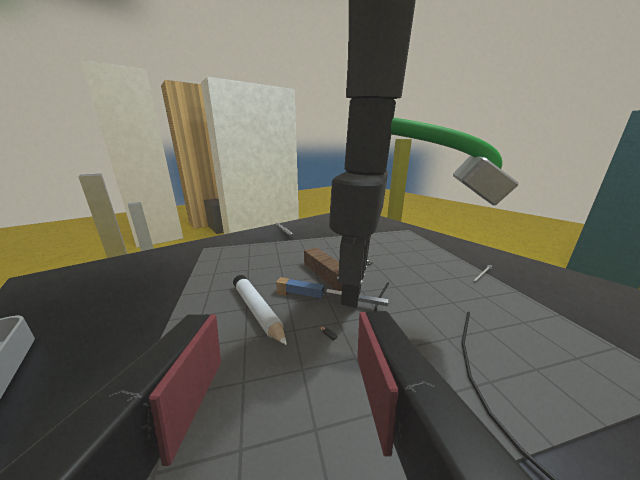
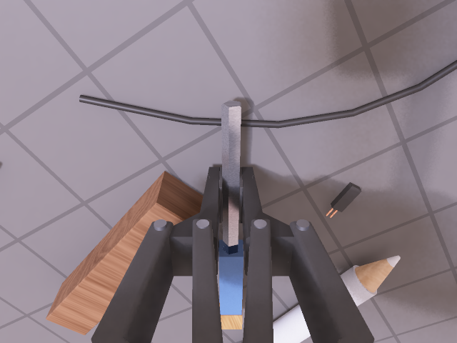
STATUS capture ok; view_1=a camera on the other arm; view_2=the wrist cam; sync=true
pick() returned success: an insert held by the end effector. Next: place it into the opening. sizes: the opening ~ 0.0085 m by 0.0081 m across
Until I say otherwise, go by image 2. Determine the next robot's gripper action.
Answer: It's lined up and straight, so guide it straight in.
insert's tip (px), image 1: (326, 292)
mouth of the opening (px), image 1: (322, 291)
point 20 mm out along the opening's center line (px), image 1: (338, 294)
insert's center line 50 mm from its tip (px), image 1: (366, 299)
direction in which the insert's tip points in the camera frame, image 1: [-0.95, -0.11, 0.28]
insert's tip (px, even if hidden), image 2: (231, 241)
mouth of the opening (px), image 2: (231, 248)
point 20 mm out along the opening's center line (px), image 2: (231, 218)
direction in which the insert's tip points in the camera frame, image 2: [0.00, 0.83, 0.56]
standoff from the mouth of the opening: 5 mm
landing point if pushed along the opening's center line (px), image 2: (231, 248)
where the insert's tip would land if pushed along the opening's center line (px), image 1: (322, 291)
